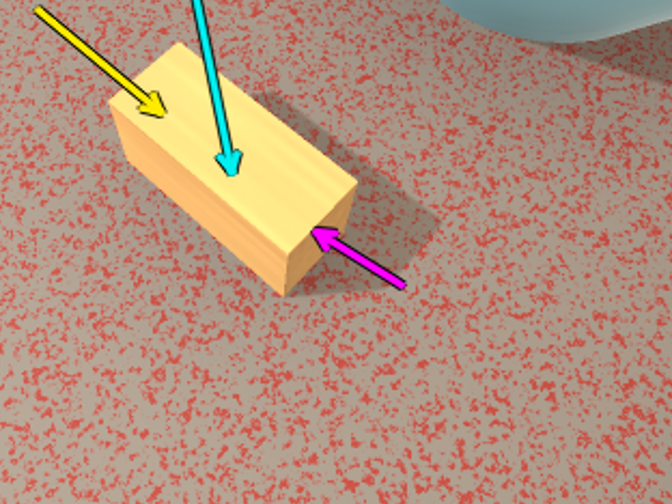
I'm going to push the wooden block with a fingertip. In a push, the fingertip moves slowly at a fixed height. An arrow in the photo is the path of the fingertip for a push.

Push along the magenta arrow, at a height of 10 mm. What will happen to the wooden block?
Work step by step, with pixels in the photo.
The push goes from [401, 285] to [316, 231].
In the photo, it goes mostly left.
The center of mass is at [231, 169]. Projected to the push's height, it's at [231, 178].
The push's line passes through the center of mass.
Pushing left, through the center of mass, slides it with almost no turn.
Answer: It slides along with almost no turn.
